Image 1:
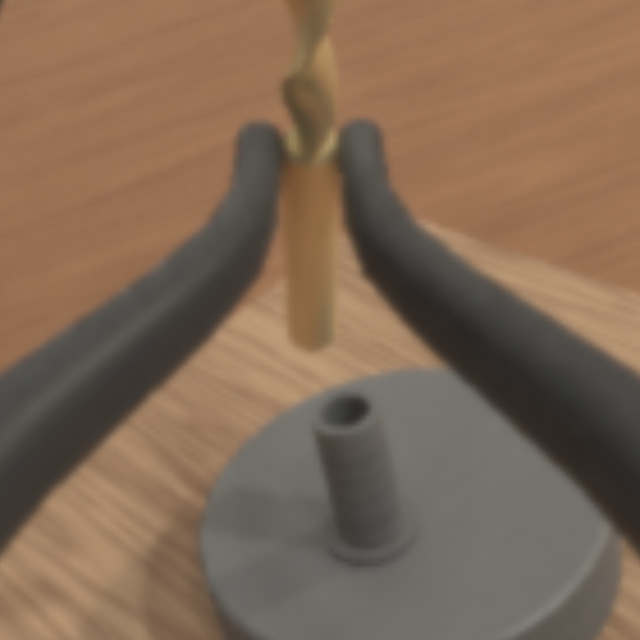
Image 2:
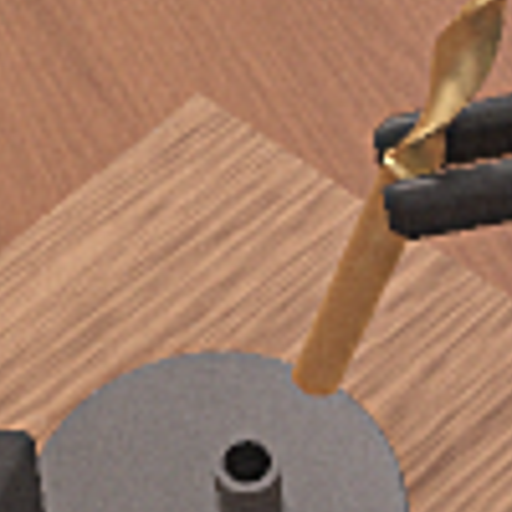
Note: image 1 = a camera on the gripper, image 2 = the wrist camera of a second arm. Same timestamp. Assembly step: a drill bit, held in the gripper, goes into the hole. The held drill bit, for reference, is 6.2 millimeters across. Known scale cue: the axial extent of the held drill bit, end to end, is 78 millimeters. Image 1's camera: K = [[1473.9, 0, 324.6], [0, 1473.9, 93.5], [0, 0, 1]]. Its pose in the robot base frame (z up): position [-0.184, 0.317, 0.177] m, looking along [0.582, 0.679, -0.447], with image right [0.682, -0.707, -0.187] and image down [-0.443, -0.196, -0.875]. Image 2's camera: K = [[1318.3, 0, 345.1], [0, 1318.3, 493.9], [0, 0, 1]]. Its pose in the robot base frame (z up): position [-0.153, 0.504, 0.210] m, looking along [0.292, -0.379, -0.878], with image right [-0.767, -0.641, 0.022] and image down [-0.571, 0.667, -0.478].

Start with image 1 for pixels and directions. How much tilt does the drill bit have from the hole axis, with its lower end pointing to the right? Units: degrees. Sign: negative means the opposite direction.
-7

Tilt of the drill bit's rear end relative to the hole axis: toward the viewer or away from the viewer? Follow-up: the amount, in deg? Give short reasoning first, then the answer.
If it were straight, the drill bit would be seen about 55° from end-on
It's seen about 35° from end-on
Its rear end leans 55 - 35 = 20° toward the viewer, so its lower end points away from the viewer
Answer: Toward, 20°

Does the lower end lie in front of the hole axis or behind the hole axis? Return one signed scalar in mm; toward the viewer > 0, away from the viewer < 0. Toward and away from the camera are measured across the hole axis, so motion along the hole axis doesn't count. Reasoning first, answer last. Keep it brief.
Image 1: lower end at (312, 333), hole at (344, 411)
Image 2: lower end at (313, 382), hole at (247, 462)
Let g be the gap along the axis, d the offset away from image 1's camera, and s the offset to the right in image 1
s ≈ -1.8 mm
In image 1 it looks 10.0 mm out along the axis: 0.78 g + 0.62 d = 10.0
In image 2 it looks 9.2 mm across the axis (right is positive): -0.99 d - 0.1 s = 9.2
Solving: g = 20.1 mm, d = -9.1 mm
Answer: 9.1

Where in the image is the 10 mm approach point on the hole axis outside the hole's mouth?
(331, 351)

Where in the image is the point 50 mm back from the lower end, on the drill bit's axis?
(308, 36)

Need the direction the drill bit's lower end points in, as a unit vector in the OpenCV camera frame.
[0.00, 0.70, 0.72]

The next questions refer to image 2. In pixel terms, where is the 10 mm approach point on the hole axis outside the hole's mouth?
(243, 424)

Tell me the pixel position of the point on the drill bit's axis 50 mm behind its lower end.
(470, 39)

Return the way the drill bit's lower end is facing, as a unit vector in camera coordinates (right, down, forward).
[-0.33, 0.62, 0.72]

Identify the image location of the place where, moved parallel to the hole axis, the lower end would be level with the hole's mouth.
(313, 461)

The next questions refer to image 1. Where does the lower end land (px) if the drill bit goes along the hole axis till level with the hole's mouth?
(342, 458)

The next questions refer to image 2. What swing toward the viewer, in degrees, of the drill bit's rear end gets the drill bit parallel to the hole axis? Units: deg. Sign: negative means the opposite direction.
11
